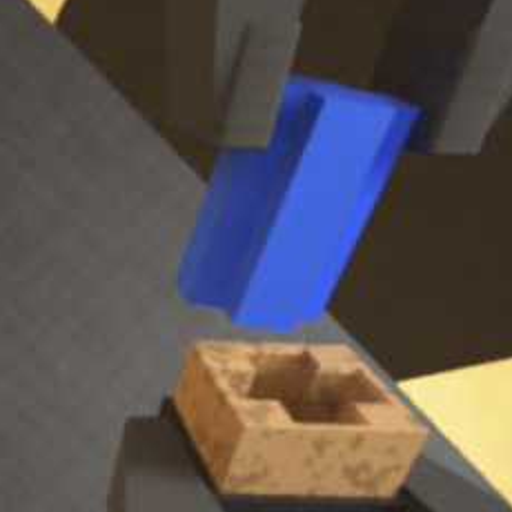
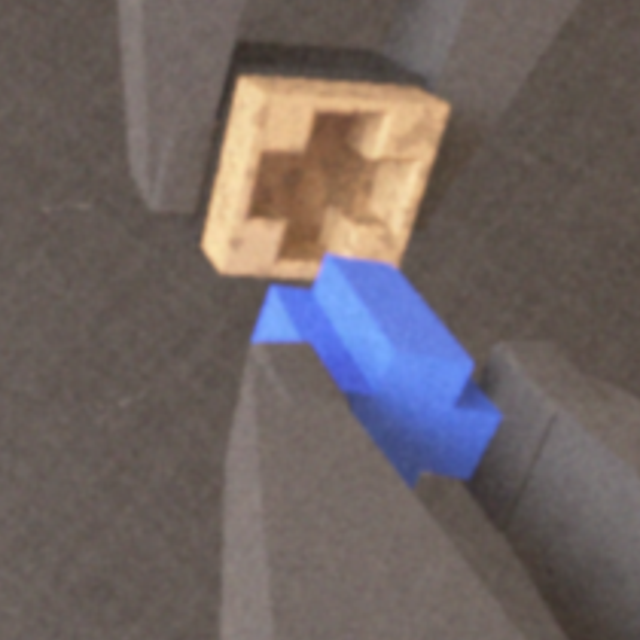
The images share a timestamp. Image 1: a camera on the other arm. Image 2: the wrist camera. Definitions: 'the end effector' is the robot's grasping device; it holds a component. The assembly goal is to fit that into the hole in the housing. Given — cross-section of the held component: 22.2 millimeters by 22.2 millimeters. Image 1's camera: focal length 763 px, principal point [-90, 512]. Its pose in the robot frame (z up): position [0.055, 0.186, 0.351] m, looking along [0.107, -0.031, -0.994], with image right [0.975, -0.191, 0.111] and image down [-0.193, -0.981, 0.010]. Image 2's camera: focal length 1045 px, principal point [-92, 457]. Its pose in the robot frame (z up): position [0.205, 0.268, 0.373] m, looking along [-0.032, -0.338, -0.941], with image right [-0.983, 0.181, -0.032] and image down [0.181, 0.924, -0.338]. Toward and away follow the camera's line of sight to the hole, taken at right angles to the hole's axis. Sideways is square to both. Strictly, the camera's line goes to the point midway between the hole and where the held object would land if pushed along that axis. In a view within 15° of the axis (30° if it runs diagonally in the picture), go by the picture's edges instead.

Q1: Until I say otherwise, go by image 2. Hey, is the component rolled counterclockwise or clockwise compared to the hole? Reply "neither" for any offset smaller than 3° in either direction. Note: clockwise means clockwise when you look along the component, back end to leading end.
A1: clockwise

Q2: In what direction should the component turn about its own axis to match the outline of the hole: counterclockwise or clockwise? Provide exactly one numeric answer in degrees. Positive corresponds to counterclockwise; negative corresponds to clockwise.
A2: 4.1

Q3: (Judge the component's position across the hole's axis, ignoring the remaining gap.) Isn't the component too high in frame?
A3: No

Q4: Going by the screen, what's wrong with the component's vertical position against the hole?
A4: It's low

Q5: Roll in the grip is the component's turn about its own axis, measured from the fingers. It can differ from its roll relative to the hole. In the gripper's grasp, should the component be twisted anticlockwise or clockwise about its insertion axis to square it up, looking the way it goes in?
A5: Anticlockwise

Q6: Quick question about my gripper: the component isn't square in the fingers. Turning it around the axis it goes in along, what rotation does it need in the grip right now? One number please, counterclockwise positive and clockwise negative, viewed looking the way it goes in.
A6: 7.4°
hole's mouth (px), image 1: [300, 382]
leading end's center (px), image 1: [243, 301]
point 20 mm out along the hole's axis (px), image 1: [351, 257]
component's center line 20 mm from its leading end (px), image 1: [293, 180]
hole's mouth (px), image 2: [331, 192]
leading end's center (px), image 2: [333, 326]
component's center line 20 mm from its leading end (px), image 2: [370, 387]
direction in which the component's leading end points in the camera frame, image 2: [0.08, -0.53, 0.84]
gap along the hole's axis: 4.8 mm
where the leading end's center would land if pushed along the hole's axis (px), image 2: [322, 313]
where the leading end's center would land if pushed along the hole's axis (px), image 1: [234, 327]
